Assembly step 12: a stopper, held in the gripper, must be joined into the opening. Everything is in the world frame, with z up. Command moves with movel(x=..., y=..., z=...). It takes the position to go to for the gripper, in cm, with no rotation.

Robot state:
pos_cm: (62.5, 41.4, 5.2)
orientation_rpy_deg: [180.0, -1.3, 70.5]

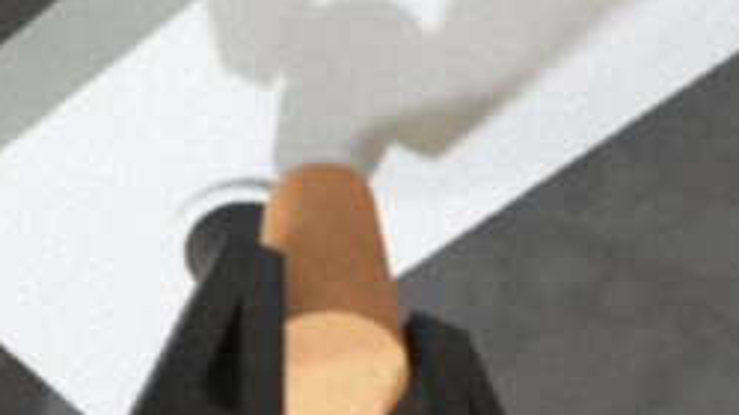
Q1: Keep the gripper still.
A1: movel(x=62.5, y=41.4, z=5.2)
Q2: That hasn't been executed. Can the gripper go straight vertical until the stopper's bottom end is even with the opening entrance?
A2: movel(x=62.5, y=41.4, z=4.8)
